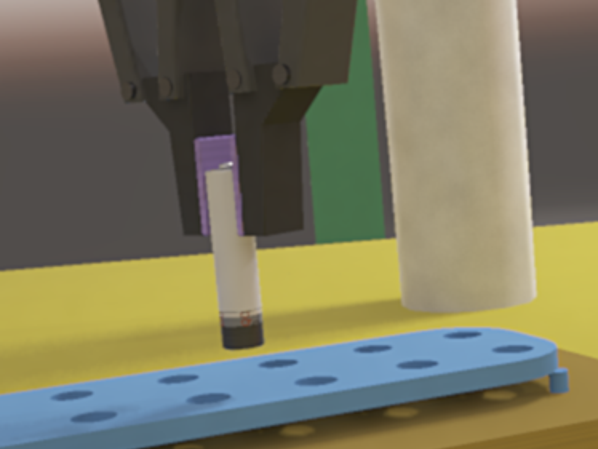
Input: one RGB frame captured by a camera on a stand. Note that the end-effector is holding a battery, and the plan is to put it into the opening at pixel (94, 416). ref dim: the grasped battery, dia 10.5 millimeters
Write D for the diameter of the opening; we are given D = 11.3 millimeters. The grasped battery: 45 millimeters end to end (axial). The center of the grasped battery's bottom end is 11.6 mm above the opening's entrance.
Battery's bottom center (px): (243, 346)
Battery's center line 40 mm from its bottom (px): (228, 185)
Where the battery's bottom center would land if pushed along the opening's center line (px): (247, 392)
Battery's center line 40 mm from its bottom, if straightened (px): (229, 185)
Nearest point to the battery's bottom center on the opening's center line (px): (89, 368)
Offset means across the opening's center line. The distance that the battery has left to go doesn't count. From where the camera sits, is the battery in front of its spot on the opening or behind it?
behind
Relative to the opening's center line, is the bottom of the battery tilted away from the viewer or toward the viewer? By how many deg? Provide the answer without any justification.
0°
